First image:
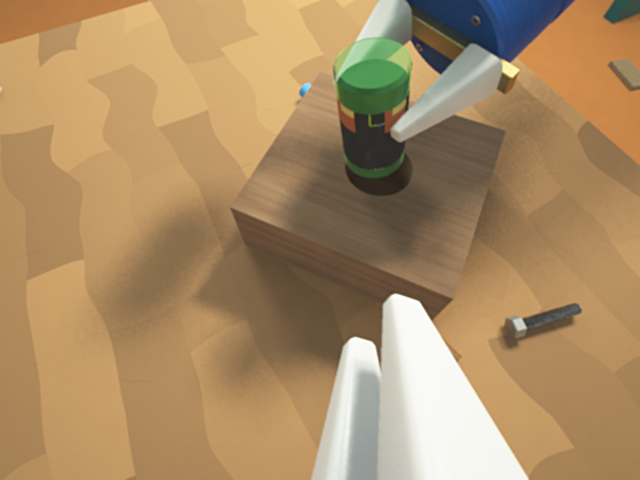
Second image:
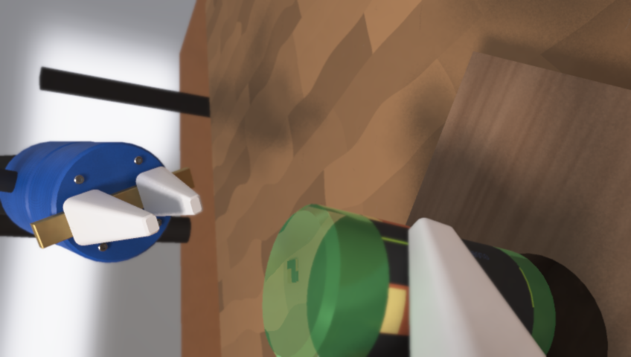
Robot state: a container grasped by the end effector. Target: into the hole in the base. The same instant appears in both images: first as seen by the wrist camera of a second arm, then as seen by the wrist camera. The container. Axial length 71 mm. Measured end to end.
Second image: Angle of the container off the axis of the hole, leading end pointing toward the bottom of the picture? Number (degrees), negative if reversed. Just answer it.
+8.4
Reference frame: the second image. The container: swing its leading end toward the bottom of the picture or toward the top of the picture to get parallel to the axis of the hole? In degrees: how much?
up, 8.4°
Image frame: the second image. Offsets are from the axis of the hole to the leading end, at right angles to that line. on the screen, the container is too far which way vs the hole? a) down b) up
b
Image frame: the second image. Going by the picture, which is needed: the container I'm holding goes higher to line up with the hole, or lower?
lower
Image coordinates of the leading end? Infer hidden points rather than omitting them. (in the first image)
(374, 155)
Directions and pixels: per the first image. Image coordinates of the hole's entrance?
(378, 167)
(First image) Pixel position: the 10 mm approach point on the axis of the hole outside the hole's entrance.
(381, 158)
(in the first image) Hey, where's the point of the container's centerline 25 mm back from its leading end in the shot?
(373, 128)
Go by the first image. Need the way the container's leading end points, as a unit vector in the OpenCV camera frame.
[0.14, 0.41, 0.90]
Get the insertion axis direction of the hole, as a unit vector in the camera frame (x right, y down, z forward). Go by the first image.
[0.00, 0.45, 0.89]
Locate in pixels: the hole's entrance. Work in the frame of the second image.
(531, 326)
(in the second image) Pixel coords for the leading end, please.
(501, 311)
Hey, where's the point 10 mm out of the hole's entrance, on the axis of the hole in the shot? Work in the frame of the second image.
(509, 328)
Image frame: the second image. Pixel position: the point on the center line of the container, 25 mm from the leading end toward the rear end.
(438, 302)
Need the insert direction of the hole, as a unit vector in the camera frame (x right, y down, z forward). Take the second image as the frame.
[0.88, 0.10, 0.47]
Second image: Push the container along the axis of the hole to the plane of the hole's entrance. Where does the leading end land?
(530, 309)
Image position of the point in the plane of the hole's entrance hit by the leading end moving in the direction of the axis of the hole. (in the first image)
(371, 168)
